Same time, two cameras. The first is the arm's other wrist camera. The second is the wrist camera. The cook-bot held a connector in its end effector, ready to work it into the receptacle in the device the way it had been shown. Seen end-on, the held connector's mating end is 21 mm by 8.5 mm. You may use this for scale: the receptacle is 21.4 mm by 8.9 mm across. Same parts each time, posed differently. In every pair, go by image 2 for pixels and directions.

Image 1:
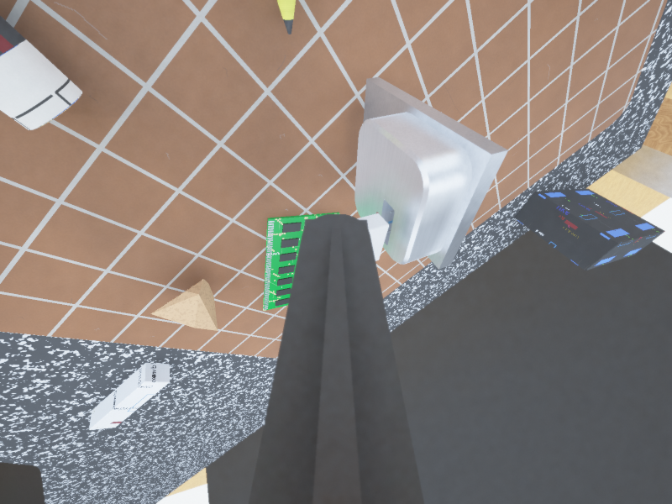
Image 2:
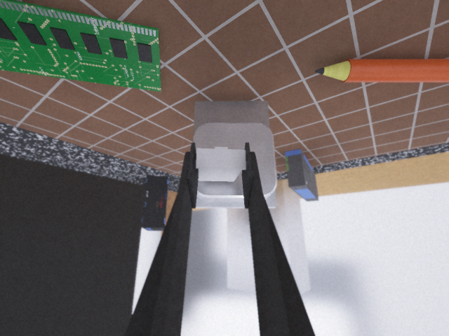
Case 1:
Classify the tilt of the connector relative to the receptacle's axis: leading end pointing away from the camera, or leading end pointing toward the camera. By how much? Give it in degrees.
away, 3 degrees
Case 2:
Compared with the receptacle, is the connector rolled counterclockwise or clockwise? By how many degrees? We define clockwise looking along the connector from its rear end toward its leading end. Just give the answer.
0 degrees
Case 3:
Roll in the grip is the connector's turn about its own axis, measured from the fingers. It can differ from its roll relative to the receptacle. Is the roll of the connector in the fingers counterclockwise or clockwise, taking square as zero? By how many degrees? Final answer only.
0 degrees
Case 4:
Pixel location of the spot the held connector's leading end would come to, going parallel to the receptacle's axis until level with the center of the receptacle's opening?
(216, 177)
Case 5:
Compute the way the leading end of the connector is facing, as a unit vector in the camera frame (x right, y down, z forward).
[-0.09, 0.27, 0.96]
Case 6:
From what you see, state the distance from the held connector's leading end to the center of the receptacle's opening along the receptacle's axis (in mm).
7.2 mm

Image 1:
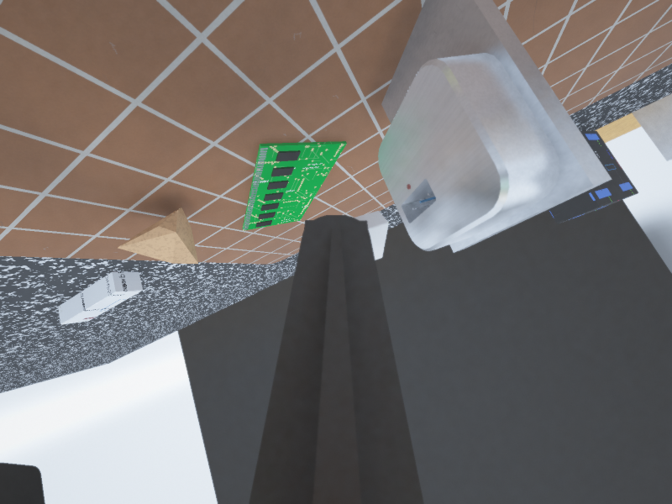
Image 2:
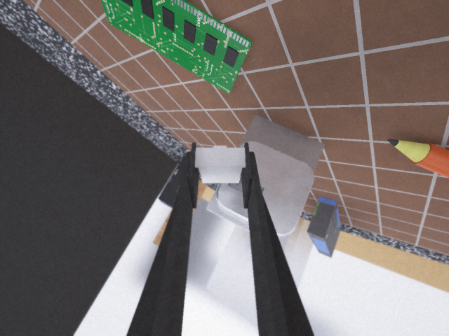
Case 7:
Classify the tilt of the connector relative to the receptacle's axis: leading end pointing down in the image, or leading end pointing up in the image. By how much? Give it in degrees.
down, 1 degree
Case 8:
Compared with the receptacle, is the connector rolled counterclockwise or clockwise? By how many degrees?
counterclockwise, 27 degrees
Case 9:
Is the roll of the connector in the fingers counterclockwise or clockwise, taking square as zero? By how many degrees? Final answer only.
0 degrees
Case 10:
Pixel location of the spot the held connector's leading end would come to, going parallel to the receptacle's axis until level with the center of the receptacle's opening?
(220, 181)
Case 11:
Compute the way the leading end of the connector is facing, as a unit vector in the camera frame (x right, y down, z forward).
[0.01, 0.33, 0.94]
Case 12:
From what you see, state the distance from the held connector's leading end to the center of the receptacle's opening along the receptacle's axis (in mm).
11.6 mm

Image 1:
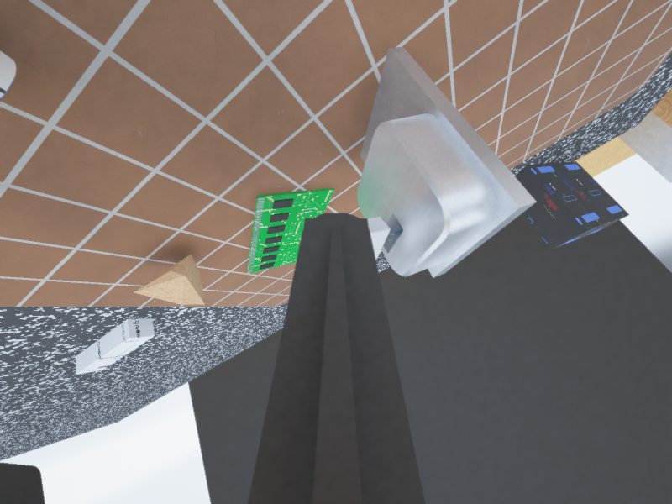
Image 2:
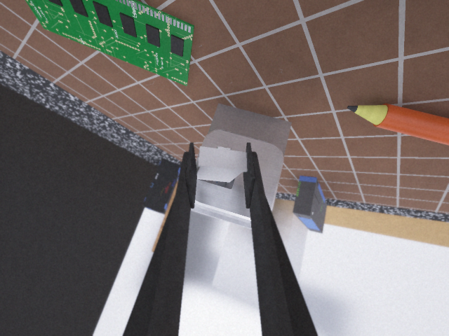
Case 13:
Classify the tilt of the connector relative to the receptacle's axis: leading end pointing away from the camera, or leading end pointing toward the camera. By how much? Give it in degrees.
away, 4 degrees
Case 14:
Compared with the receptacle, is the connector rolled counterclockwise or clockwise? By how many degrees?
counterclockwise, 14 degrees
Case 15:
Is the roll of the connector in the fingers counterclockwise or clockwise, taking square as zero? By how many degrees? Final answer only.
clockwise, 4 degrees
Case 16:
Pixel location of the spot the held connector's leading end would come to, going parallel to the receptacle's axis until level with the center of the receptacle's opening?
(213, 176)
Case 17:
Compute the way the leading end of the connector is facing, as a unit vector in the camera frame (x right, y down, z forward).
[-0.20, 0.26, 0.95]
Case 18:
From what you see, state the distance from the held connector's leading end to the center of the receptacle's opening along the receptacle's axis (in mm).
5.8 mm

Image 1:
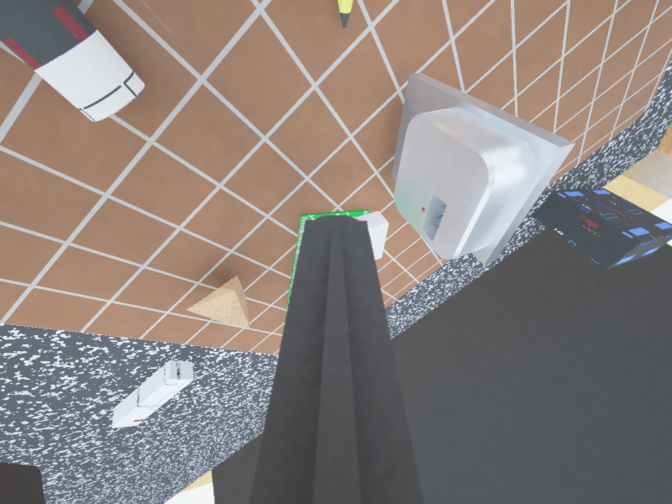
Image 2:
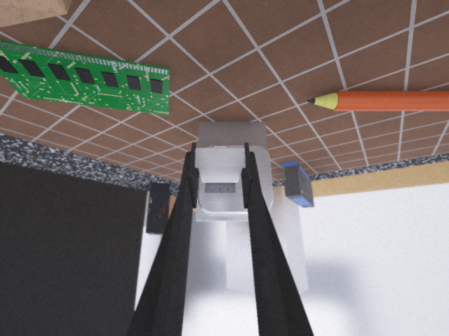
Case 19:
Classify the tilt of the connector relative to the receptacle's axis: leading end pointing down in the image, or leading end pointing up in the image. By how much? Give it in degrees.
0 degrees
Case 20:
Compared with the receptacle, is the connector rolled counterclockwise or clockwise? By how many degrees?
0 degrees
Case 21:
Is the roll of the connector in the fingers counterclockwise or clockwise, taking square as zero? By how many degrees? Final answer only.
0 degrees
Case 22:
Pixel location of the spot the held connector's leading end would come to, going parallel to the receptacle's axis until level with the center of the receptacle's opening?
(220, 186)
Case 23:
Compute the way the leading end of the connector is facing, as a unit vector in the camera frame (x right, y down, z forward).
[0.00, 0.32, 0.95]
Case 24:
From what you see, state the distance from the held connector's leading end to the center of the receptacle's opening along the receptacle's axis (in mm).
27.4 mm

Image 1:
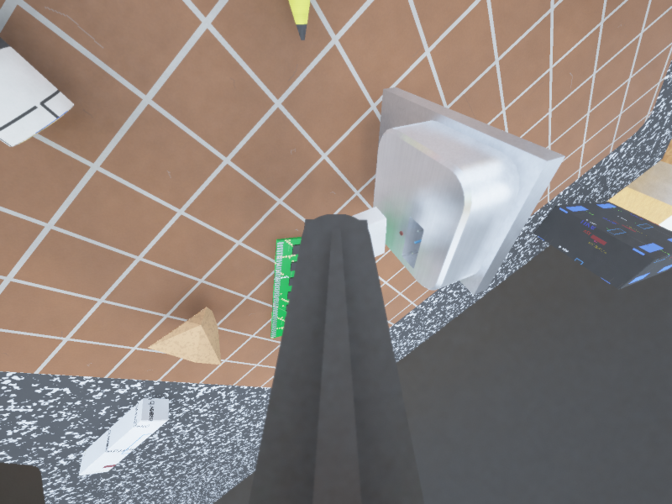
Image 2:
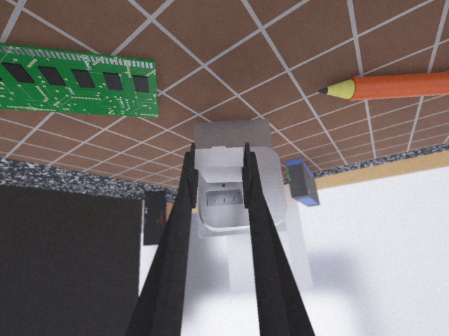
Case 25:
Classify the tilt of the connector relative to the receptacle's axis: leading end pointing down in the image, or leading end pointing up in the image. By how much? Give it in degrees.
up, 1 degree
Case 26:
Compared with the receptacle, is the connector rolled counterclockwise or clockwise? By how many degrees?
clockwise, 4 degrees
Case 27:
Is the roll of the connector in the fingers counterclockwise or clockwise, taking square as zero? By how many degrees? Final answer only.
0 degrees
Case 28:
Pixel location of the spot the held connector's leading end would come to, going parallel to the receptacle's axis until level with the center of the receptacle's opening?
(224, 178)
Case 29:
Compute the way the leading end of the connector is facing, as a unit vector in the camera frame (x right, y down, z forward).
[0.11, 0.31, 0.94]
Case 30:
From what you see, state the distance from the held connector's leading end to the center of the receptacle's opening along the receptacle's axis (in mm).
7.7 mm

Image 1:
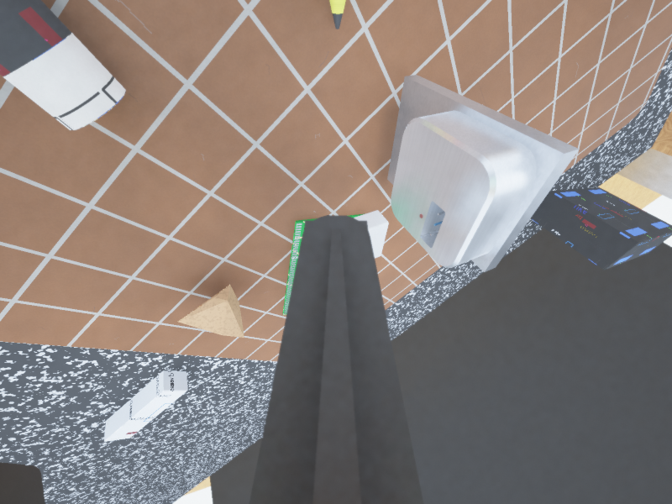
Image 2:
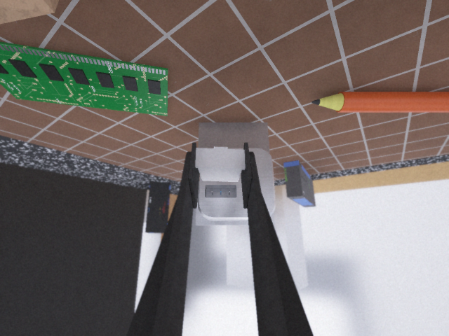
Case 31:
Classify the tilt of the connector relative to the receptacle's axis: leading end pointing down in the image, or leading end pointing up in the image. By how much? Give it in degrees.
up, 1 degree
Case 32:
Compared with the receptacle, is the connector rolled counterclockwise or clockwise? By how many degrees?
clockwise, 2 degrees
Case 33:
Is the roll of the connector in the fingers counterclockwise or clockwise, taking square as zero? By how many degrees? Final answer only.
clockwise, 2 degrees
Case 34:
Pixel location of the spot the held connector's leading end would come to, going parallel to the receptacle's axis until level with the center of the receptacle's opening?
(220, 183)
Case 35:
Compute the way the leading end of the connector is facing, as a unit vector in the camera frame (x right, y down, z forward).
[0.00, 0.28, 0.96]
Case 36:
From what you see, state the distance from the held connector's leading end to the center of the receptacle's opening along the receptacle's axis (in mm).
23.2 mm
